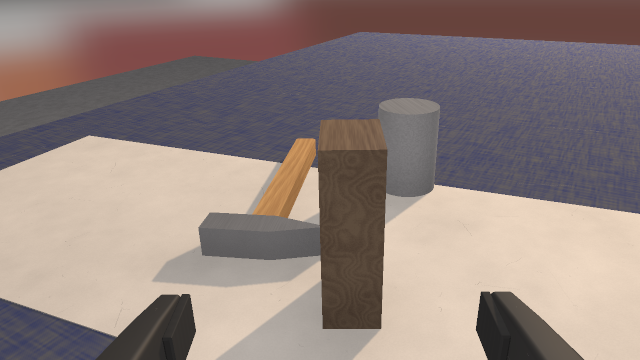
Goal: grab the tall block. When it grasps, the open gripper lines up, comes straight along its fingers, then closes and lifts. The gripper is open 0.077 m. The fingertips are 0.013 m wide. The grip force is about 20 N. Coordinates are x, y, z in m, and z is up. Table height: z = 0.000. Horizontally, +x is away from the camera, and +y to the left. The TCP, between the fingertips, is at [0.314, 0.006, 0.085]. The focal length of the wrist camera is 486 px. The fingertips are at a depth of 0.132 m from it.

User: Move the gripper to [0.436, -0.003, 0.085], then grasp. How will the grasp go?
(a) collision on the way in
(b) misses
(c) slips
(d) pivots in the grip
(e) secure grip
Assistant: e

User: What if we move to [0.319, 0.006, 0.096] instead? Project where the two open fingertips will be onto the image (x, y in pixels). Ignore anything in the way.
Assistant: [193, 267] and [476, 264]
